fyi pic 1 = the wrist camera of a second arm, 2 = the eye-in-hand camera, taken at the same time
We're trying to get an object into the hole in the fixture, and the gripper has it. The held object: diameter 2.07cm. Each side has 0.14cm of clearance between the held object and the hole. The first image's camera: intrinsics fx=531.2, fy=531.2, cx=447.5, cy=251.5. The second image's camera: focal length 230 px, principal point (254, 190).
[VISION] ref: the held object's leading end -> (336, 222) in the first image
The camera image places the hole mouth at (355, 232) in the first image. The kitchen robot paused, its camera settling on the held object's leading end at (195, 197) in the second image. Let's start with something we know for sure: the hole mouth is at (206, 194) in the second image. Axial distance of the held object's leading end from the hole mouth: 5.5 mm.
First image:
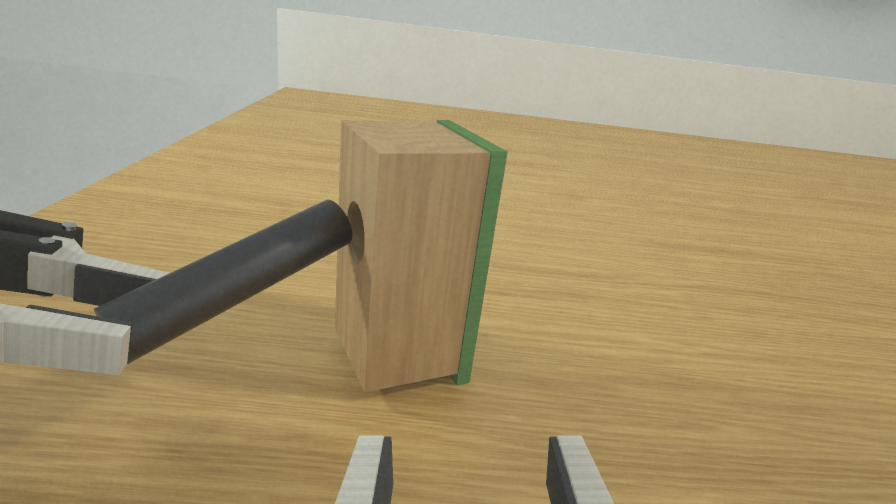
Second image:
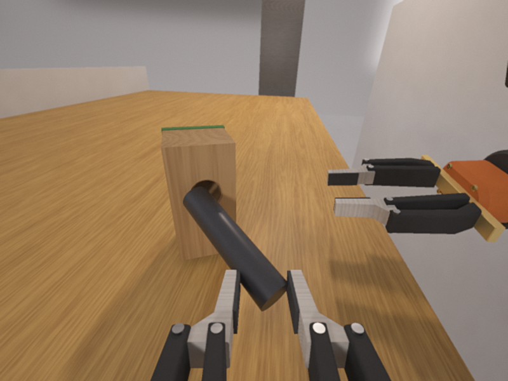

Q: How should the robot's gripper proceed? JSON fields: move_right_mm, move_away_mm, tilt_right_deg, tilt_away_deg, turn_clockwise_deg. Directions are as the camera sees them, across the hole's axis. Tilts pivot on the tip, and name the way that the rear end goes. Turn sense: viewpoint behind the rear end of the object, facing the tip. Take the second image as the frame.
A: {"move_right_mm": 8.6, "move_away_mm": 2.3, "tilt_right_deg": -20, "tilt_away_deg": -17, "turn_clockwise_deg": 0}
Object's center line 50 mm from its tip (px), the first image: (226, 278)
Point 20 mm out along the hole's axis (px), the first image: (305, 236)
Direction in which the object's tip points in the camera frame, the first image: [0.68, -0.44, 0.58]
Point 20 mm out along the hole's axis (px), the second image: (210, 208)
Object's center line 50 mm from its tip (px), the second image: (233, 245)
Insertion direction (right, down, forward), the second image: [-0.30, -0.47, 0.83]
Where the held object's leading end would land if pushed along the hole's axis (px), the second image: (195, 194)
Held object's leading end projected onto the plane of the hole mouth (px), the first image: (349, 221)
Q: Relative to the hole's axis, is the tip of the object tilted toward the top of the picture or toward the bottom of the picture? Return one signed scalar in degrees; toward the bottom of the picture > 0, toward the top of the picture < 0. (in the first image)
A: -21
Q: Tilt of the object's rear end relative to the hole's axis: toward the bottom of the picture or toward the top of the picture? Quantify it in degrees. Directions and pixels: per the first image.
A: Down, 21 deg
